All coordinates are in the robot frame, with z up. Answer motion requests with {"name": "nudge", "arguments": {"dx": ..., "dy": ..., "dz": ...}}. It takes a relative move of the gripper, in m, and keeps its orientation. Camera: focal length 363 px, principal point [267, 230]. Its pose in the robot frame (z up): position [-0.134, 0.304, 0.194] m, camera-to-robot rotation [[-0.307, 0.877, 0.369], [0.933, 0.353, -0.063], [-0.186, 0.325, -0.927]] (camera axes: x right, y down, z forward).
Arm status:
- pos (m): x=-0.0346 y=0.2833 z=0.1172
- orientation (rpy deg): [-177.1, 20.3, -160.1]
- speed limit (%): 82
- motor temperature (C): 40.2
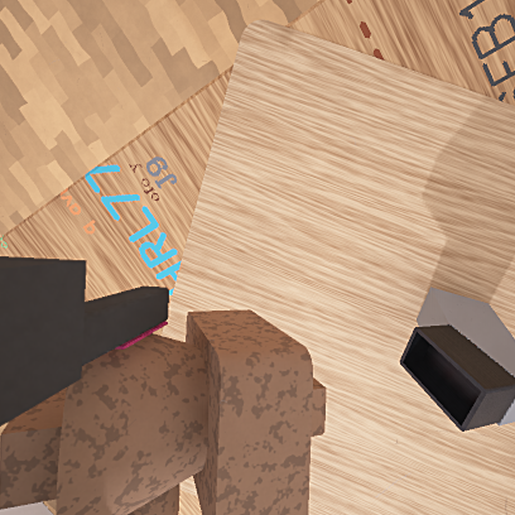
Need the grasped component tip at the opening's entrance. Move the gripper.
{"name": "nudge", "arguments": {"dx": -0.0018, "dy": 0.0540, "dz": -0.0349}}
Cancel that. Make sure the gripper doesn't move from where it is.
{"name": "nudge", "arguments": {"dx": 0.0000, "dy": 0.0000, "dz": 0.0000}}
